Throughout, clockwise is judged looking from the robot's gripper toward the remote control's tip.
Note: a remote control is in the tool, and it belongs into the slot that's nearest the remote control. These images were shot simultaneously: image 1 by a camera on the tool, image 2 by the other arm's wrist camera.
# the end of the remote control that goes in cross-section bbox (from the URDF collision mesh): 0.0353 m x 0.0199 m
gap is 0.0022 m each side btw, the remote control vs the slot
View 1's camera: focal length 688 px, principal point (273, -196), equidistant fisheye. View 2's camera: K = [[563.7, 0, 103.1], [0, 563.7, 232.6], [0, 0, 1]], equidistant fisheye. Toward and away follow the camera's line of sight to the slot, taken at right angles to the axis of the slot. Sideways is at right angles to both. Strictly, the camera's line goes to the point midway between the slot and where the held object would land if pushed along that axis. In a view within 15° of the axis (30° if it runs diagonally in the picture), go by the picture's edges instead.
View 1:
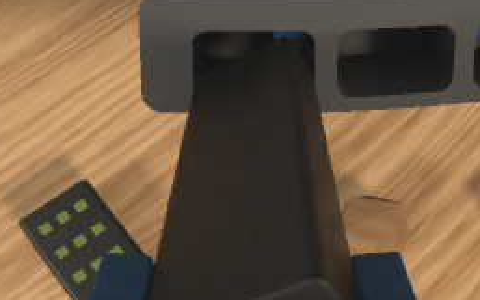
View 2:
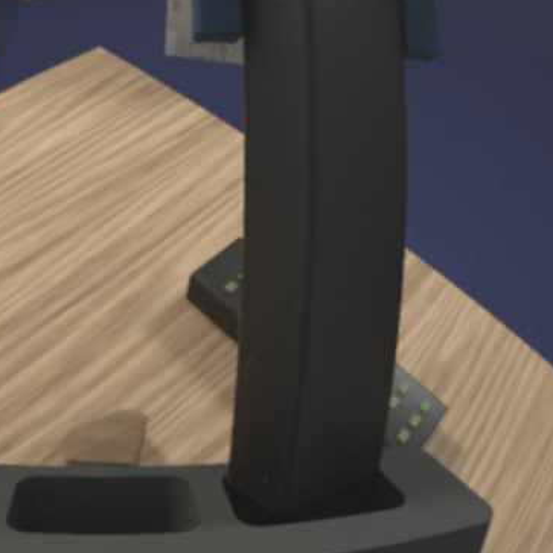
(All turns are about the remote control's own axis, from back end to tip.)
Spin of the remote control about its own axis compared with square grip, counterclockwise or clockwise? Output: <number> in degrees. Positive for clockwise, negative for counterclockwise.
-28

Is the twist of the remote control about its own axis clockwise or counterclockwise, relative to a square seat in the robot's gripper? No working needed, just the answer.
counterclockwise

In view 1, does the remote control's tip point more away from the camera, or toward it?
away
